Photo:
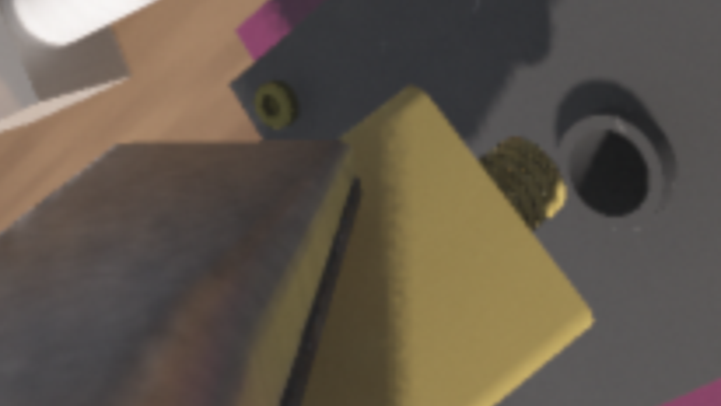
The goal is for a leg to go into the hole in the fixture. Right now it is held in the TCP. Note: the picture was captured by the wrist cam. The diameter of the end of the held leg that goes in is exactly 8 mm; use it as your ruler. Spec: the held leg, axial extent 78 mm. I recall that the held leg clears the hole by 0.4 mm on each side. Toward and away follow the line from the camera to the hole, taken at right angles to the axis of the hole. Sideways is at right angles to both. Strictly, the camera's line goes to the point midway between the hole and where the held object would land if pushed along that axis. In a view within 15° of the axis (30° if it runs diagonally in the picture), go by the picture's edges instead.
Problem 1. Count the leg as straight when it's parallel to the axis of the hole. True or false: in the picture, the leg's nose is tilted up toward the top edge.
True

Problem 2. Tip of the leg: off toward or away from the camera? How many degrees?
Toward, 20°

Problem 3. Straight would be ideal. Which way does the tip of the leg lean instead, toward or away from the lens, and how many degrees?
Toward the lens, 20°

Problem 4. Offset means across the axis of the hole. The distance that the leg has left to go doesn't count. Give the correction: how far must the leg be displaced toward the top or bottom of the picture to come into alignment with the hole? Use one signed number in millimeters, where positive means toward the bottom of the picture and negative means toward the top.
+4 mm

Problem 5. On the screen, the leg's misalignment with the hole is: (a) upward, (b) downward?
(a) upward

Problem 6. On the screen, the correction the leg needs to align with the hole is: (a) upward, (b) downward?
(b) downward
